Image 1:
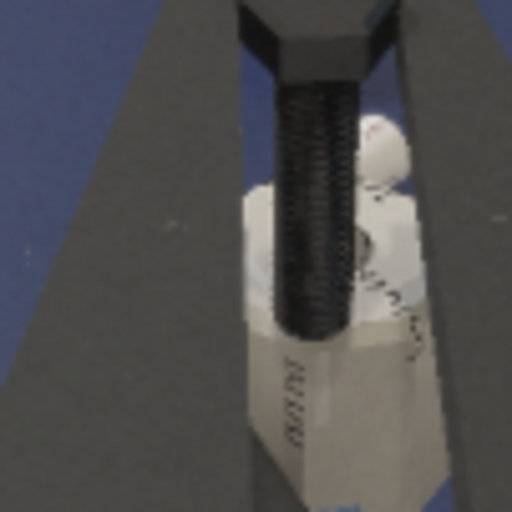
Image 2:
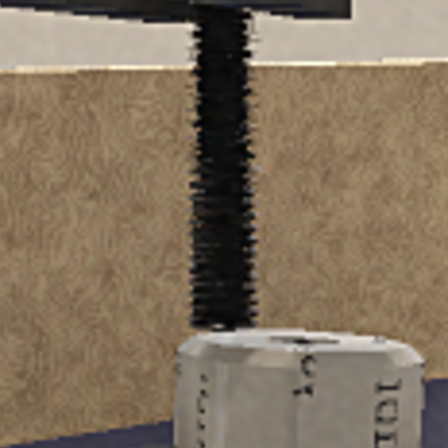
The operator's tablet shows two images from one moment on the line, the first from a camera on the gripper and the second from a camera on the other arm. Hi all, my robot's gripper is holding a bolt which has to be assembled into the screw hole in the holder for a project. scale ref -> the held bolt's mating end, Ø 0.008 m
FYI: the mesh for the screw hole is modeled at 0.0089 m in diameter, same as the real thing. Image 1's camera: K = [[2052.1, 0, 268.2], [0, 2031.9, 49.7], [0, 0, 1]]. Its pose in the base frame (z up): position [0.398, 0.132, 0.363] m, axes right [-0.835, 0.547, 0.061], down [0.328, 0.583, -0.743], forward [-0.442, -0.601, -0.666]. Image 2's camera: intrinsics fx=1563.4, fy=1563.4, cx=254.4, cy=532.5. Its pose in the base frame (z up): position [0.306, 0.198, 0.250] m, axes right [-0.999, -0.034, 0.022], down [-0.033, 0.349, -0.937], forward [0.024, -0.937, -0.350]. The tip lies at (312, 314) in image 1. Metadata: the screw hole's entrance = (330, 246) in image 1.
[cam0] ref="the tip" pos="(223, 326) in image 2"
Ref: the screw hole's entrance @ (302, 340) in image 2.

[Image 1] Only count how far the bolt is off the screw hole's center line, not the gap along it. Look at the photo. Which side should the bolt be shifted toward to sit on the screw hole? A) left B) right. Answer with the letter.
B
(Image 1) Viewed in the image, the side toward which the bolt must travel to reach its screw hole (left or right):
Right
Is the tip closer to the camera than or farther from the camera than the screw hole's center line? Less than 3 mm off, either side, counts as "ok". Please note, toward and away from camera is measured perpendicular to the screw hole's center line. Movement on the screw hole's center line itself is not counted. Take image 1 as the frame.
closer
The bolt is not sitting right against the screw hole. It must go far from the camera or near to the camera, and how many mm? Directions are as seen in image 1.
Far from the camera, by 13 mm.
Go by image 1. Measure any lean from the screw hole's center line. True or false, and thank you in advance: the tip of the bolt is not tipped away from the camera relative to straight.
False
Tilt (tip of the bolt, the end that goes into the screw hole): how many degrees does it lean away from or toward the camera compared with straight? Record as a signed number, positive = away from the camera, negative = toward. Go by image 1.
4°
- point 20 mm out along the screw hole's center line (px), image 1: (333, 89)
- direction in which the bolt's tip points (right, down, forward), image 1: [0.00, 0.78, 0.63]
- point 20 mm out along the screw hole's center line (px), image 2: (310, 162)
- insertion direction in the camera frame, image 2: [-0.04, 0.98, 0.22]
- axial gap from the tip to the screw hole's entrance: 2 mm
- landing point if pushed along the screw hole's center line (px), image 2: (222, 344)
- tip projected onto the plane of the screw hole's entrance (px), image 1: (312, 329)
